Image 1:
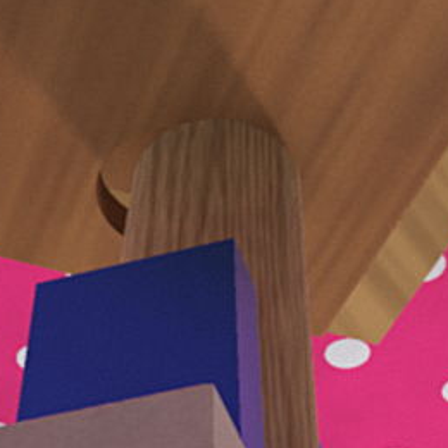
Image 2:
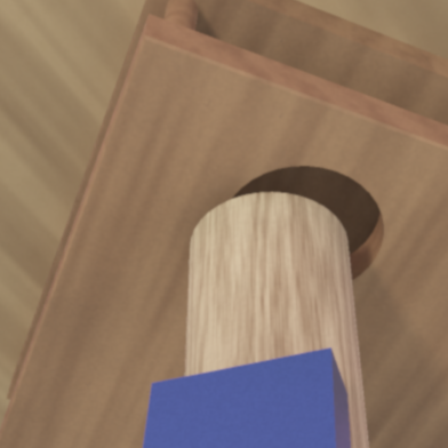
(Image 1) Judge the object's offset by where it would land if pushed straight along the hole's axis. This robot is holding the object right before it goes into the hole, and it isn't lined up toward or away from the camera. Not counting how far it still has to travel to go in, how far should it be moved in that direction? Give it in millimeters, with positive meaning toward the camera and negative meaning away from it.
-1.9 mm

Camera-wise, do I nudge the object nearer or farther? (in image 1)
farther

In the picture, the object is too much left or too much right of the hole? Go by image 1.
Too much right

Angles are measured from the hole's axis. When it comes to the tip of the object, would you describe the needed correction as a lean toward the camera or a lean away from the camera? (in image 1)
Toward

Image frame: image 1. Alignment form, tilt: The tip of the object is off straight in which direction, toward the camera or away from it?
The tip is off straight by 8° away from the camera.

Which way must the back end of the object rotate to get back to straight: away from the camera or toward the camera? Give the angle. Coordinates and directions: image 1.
Away from the camera, 8°

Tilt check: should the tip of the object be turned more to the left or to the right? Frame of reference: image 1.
left

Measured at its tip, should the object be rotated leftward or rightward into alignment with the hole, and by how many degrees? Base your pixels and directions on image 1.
Leftward, 2°

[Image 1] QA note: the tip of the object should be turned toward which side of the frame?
Left
